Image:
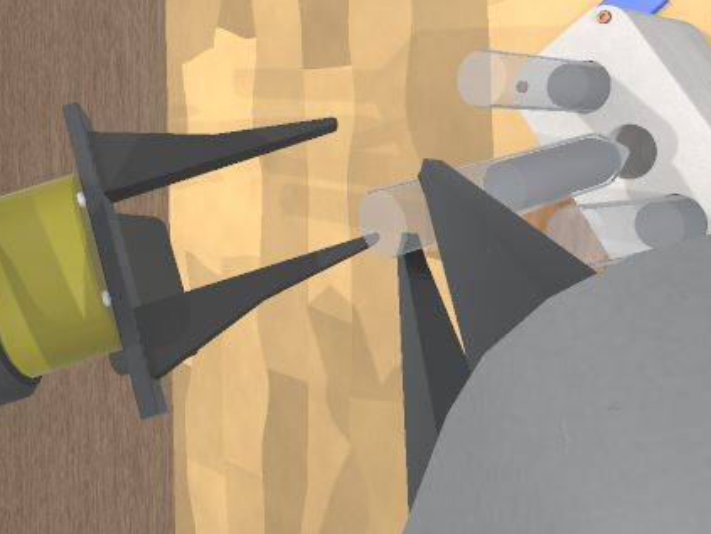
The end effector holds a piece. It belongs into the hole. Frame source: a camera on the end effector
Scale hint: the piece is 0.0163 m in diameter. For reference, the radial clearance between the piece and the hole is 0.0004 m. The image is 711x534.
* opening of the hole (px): (628, 151)
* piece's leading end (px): (622, 152)
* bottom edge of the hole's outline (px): (628, 179)
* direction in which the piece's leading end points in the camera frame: [0.83, -0.18, 0.53]
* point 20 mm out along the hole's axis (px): (594, 152)
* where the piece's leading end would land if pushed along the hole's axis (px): (632, 152)
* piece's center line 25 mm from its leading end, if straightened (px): (578, 152)

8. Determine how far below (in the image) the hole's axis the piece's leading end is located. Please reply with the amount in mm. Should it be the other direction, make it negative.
0.1

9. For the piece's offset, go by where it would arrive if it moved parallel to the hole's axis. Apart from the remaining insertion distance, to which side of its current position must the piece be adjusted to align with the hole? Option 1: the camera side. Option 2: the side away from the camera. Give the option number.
2

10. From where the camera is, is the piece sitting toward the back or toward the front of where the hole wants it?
front

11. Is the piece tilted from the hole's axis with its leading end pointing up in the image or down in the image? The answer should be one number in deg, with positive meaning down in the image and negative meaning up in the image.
-9.1
